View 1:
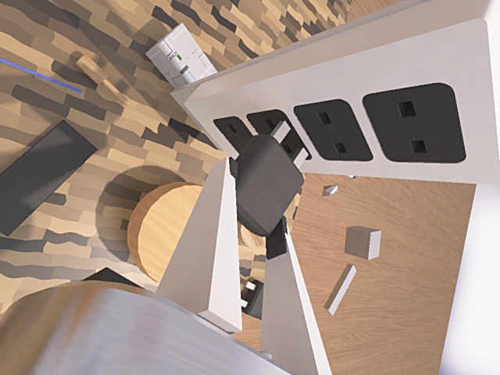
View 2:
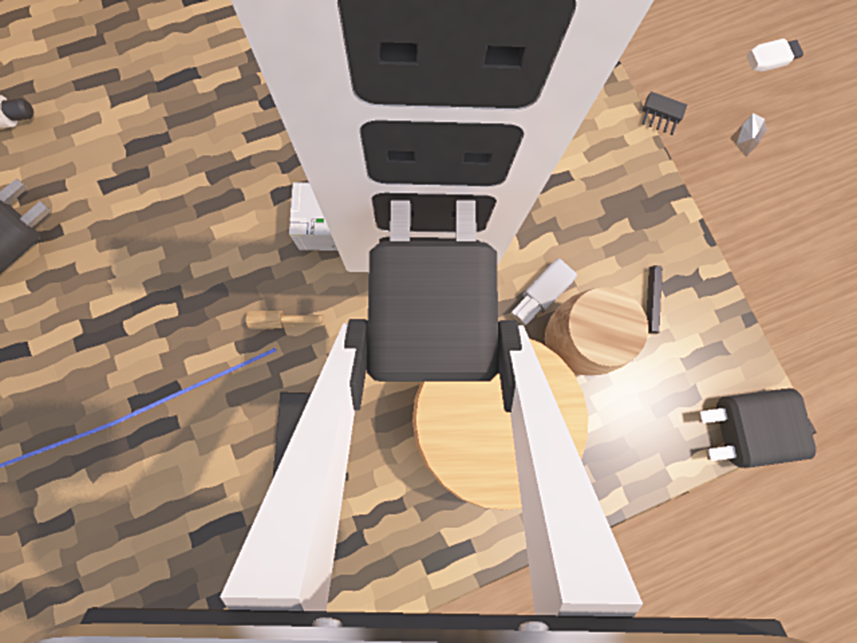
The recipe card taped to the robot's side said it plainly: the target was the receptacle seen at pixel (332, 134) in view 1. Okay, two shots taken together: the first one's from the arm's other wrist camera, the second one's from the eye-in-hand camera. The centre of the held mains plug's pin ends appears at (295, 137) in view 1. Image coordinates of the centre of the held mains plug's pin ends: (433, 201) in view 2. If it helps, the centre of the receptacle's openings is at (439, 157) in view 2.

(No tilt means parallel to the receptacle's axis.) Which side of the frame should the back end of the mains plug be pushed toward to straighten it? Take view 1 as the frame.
Right
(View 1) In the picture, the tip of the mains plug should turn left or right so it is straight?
left
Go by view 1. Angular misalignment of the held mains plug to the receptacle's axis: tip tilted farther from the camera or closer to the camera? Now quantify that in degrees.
2° closer
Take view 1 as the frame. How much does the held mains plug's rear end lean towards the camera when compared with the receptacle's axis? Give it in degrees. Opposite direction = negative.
-2
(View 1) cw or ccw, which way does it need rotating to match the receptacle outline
cw
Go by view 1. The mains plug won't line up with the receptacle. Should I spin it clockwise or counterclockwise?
Spin it 3° clockwise.
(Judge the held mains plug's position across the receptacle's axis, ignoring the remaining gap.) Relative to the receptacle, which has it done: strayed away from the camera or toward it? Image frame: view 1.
away
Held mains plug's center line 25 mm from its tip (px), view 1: (273, 168)
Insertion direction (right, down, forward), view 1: [0.53, -0.78, 0.34]
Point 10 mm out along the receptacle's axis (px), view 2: (439, 190)
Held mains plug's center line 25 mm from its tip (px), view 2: (432, 274)
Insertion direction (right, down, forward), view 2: [0.01, -0.98, 0.18]
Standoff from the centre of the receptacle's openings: 2 mm
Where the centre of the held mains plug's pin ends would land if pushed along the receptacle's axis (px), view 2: (433, 196)
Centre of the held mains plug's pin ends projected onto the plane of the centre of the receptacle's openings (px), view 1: (296, 135)
